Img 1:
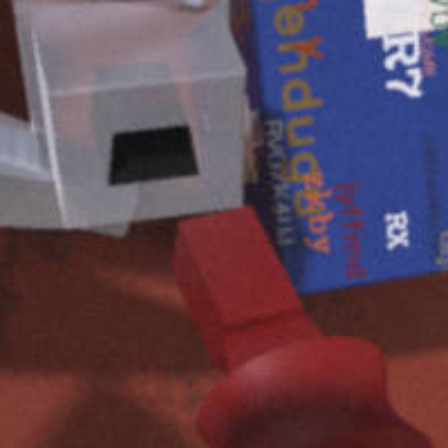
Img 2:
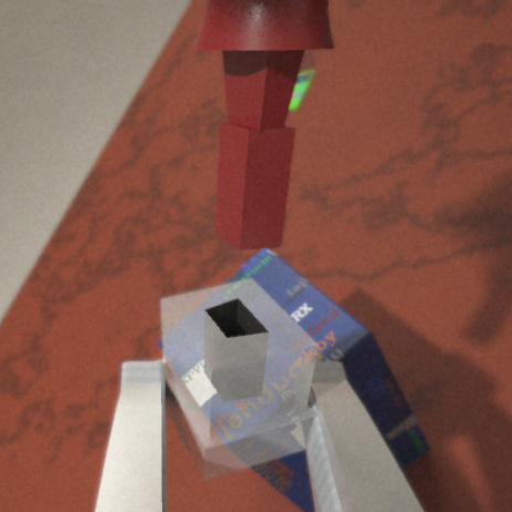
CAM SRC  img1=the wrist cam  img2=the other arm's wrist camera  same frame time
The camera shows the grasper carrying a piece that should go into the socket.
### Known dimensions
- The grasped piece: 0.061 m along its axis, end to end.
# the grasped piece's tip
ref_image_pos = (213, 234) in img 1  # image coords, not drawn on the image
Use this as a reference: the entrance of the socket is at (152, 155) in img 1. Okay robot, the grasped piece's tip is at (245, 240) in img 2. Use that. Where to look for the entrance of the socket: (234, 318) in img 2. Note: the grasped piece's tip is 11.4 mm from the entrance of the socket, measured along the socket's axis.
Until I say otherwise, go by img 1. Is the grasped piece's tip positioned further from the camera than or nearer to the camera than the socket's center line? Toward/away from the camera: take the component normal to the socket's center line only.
Further
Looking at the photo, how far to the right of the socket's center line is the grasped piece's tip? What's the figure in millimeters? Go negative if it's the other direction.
4.0
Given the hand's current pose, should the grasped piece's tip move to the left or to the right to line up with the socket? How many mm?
4.0 mm left
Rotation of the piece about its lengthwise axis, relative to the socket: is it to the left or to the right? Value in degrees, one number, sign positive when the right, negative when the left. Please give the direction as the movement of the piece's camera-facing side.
-1
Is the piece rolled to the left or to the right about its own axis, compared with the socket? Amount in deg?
1° left
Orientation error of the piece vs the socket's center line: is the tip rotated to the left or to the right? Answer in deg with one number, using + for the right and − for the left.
-5
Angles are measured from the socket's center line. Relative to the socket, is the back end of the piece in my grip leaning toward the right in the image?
Yes
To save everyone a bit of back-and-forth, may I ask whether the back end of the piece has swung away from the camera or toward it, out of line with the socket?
Away
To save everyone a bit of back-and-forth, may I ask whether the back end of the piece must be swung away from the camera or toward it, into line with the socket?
Toward
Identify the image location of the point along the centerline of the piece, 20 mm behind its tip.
(272, 355)
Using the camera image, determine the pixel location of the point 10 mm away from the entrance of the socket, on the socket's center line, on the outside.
(168, 205)
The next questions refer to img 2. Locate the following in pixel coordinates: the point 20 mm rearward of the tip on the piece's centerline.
(256, 102)
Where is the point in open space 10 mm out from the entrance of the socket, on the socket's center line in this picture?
(237, 266)
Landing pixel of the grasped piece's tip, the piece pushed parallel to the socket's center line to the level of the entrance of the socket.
(241, 299)
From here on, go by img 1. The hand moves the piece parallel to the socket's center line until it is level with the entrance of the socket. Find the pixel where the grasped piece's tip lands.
(194, 177)
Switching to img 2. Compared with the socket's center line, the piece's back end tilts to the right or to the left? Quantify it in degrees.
1° right
